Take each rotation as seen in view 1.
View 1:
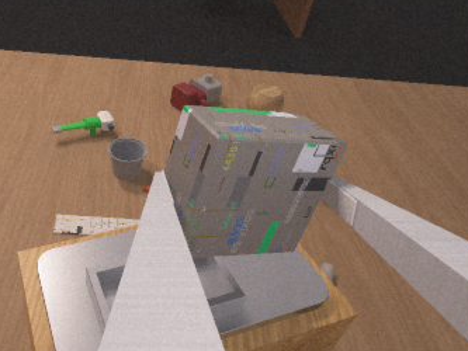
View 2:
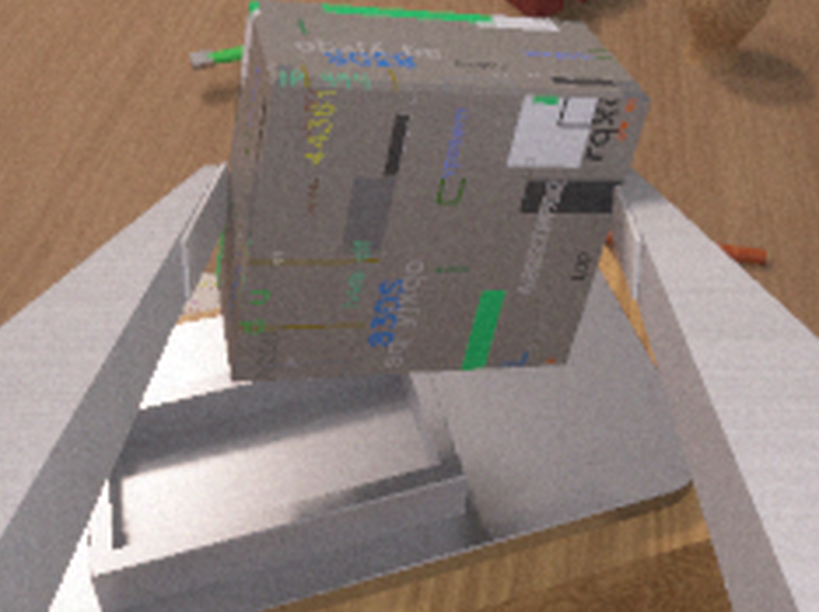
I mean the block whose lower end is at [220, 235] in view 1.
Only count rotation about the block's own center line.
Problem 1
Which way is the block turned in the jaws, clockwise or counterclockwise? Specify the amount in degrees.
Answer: counterclockwise, 16 degrees
